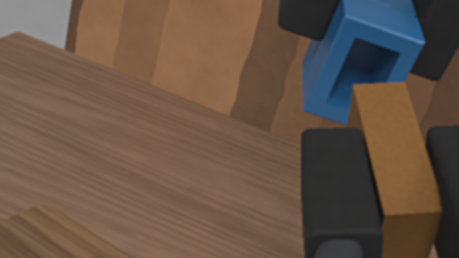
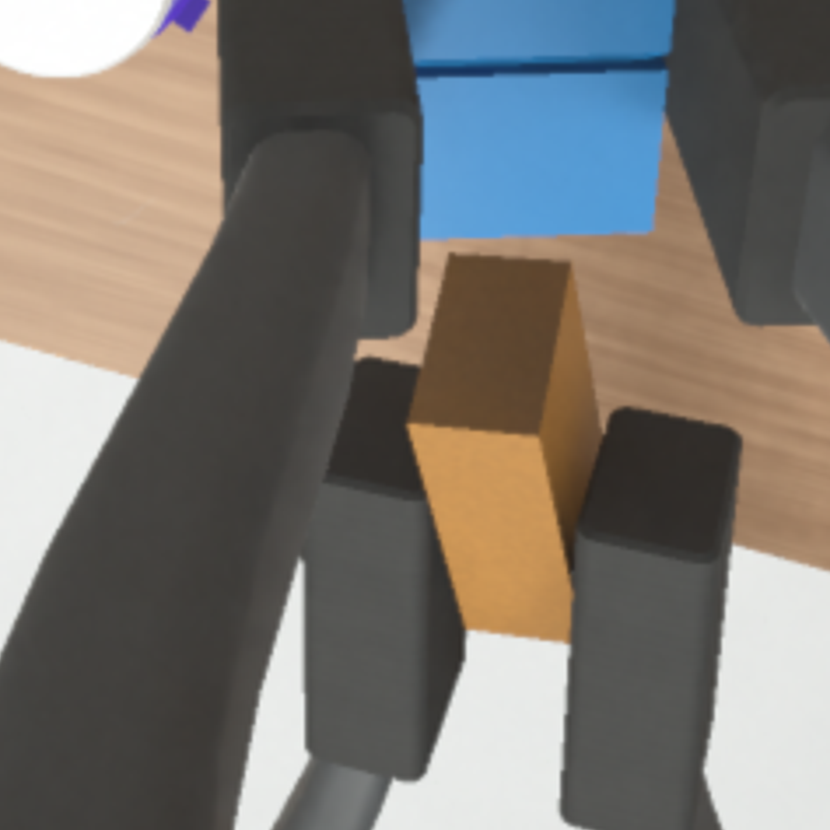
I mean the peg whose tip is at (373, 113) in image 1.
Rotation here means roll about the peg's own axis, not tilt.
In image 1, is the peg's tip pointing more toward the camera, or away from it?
away
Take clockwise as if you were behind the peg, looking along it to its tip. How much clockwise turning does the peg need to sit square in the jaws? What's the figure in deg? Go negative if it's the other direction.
-3
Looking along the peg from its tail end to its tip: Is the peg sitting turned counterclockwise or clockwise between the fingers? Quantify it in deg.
clockwise, 3°
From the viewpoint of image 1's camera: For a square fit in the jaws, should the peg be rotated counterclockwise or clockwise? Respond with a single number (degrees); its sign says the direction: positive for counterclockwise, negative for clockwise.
3
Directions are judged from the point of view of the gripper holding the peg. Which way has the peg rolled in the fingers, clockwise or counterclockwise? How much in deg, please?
clockwise, 3°
